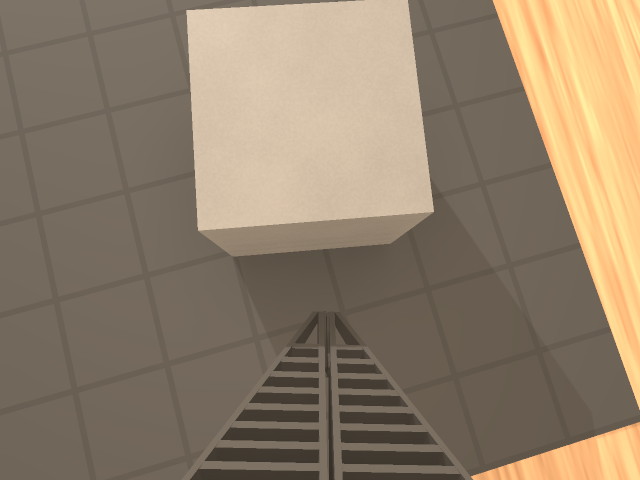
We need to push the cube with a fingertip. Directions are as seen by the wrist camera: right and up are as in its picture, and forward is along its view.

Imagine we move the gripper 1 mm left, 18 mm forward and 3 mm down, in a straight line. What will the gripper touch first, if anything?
Nothing

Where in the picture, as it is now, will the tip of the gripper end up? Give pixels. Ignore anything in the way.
(323, 316)

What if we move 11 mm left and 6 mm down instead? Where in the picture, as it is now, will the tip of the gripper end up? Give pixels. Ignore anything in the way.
(290, 336)

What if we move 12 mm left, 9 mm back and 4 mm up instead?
(285, 310)

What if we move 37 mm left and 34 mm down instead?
(206, 426)

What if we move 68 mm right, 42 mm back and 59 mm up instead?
(631, 83)

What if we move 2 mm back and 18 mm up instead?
(327, 261)

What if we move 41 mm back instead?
(328, 347)
